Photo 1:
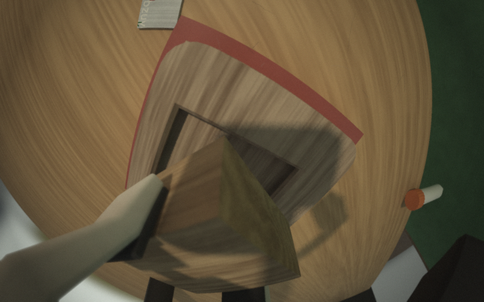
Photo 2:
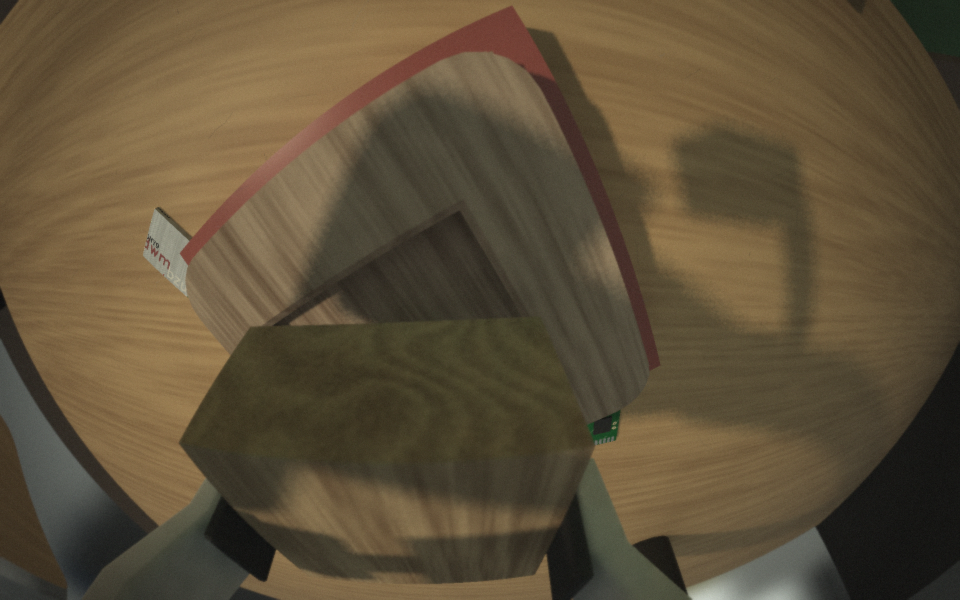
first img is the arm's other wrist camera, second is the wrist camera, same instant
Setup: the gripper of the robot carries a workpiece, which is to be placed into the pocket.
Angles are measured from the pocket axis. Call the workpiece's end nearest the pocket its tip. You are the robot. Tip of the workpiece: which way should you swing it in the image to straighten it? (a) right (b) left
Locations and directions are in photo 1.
a

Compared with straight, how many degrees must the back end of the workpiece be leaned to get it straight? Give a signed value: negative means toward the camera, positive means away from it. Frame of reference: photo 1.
-3°

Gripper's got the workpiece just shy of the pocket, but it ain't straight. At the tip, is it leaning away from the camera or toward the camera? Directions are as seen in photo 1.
Toward

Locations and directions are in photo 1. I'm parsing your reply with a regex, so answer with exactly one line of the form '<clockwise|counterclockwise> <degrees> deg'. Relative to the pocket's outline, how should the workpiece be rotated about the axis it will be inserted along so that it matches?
counterclockwise 29 deg

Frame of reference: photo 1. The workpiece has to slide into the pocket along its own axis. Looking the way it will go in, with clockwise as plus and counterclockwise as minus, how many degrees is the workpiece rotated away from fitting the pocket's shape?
+29°

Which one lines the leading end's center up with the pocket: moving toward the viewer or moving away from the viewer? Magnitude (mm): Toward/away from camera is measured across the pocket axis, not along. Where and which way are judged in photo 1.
away, 0.3 mm

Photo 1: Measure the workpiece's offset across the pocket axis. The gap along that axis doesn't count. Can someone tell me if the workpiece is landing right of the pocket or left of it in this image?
It's landing left of it.

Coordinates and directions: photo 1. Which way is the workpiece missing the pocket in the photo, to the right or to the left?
It's missing it to the left.

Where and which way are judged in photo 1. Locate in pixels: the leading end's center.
(207, 212)

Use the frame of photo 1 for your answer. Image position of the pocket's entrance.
(213, 191)

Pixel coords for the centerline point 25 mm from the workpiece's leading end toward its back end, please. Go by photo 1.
(202, 266)

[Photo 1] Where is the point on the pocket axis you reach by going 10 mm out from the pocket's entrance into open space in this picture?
(211, 206)

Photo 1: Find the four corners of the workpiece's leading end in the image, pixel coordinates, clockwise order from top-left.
(125, 193), (224, 135), (288, 221), (200, 248)

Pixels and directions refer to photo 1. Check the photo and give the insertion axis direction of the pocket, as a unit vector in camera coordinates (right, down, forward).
[-0.02, -0.50, 0.87]

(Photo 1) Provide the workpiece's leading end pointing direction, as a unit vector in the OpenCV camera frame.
[-0.04, -0.55, 0.83]

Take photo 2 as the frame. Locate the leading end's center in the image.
(404, 424)

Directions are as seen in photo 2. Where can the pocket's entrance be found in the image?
(415, 379)

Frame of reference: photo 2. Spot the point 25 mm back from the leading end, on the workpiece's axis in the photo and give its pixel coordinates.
(398, 527)

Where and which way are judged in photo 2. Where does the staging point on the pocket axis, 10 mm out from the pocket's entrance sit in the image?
(410, 408)

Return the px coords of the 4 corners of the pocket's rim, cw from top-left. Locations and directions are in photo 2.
(256, 338), (459, 212), (571, 407), (394, 470)

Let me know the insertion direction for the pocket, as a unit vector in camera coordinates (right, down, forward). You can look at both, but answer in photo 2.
[-0.04, -0.49, 0.87]

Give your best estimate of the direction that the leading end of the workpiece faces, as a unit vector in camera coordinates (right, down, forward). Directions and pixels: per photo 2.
[-0.10, -0.50, 0.86]

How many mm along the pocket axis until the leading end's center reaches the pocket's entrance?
14.3 mm

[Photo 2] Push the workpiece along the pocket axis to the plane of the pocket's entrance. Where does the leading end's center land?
(411, 381)

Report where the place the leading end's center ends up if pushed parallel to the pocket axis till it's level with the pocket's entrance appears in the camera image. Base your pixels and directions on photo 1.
(211, 190)

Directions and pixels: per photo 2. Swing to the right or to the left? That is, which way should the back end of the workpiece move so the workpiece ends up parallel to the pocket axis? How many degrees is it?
left, 4°

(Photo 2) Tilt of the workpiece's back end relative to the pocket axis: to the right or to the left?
right

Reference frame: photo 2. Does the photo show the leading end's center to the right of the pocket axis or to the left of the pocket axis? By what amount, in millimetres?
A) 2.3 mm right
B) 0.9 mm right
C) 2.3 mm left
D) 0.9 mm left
D

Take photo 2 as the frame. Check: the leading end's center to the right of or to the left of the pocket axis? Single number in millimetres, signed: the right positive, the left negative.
-0.9
